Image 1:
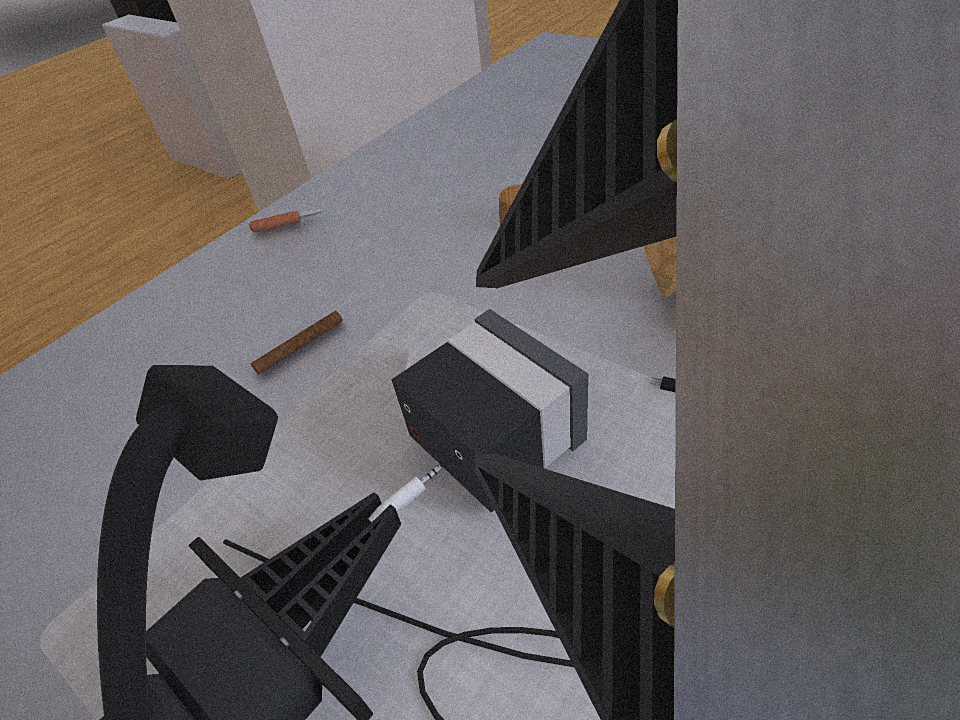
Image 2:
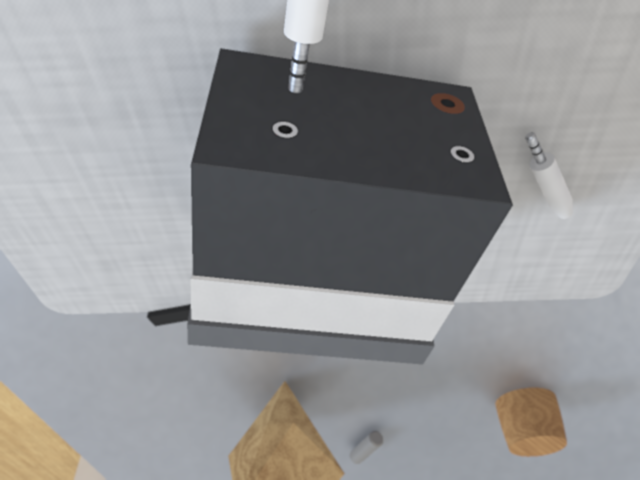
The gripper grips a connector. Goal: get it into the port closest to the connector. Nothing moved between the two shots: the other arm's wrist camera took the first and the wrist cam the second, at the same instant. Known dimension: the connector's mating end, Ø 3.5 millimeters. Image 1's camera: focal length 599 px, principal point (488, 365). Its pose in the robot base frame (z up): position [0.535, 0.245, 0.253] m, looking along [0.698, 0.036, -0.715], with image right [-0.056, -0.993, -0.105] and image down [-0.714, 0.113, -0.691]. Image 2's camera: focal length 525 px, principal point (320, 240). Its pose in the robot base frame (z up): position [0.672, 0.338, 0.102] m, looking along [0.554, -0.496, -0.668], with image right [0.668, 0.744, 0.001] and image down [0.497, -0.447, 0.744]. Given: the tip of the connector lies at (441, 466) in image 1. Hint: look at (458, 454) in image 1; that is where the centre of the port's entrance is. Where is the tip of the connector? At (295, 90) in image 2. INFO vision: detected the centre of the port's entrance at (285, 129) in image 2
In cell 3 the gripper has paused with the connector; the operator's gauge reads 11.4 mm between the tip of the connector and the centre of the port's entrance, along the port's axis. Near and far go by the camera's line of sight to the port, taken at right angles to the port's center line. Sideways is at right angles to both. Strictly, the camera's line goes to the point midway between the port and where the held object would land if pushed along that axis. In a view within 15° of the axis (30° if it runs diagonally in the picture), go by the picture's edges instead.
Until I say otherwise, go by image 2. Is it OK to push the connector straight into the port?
No. Move the connector 1 mm left. Then push it straight in.
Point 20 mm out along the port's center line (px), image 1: (429, 477)
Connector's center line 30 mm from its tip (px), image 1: (396, 503)
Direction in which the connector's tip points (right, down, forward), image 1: [0.73, -0.56, 0.39]
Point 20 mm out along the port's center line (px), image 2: (295, 57)
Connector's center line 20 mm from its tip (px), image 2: (307, 6)
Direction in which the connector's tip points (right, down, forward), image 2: [-0.16, 0.68, 0.71]
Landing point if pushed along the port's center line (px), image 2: (289, 129)
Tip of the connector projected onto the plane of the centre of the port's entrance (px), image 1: (457, 453)
